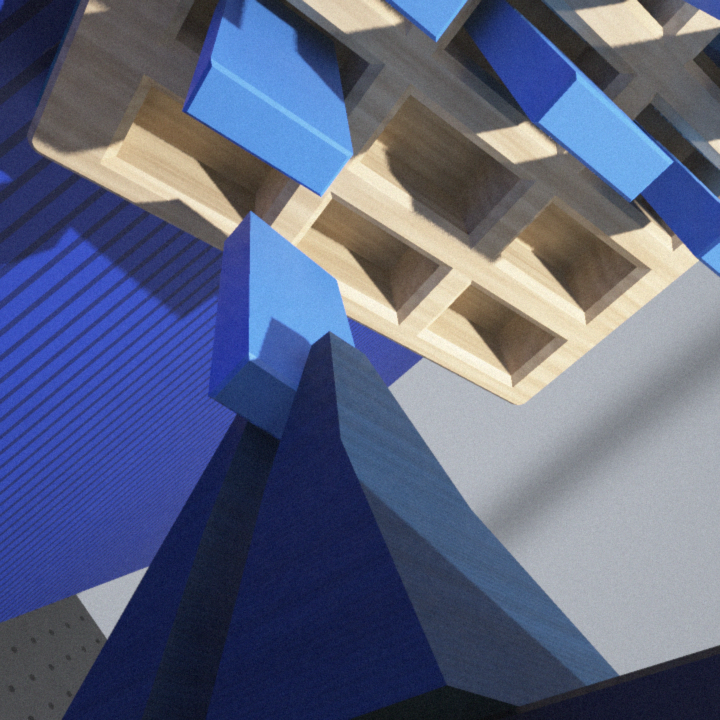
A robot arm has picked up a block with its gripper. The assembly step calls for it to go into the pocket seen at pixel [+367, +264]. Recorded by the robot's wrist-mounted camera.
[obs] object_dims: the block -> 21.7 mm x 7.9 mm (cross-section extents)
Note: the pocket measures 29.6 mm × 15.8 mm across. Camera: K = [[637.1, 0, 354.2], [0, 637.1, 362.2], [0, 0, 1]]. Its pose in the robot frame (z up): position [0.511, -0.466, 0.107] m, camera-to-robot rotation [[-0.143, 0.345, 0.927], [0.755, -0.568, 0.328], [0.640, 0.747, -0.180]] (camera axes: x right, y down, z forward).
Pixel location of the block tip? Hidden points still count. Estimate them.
[282, 260]
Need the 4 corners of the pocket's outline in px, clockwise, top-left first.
[332, 202], [441, 270], [397, 317], [290, 258]
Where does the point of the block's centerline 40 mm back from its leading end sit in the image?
[292, 368]
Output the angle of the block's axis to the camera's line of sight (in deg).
22°
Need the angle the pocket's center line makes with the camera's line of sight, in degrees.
34°
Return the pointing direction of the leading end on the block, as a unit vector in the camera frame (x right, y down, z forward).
[-0.13, -0.52, 0.84]
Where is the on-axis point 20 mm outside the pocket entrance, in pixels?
[376, 321]
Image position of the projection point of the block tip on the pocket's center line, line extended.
[372, 294]
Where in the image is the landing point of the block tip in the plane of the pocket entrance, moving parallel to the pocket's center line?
[282, 230]
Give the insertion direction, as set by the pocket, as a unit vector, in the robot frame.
[0.46, 0.57, -0.68]
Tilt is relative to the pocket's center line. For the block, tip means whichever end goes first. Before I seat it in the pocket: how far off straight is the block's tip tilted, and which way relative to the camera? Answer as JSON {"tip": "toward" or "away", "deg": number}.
{"tip": "away", "deg": 10}
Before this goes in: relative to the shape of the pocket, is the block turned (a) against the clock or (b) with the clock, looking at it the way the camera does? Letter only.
b
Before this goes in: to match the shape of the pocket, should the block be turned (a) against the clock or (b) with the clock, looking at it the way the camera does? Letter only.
a
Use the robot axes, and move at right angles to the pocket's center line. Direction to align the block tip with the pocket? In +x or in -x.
+x
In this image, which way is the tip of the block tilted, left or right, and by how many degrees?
Left, 4 degrees
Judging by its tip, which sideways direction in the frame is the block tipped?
Left
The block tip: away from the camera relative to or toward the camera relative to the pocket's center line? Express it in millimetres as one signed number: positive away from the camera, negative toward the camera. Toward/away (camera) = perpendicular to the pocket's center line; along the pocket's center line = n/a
-10
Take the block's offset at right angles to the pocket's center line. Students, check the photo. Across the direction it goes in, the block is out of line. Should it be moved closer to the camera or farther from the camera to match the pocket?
Farther
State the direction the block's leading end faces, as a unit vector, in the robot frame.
[0.62, 0.47, -0.63]
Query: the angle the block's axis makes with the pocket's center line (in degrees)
11°
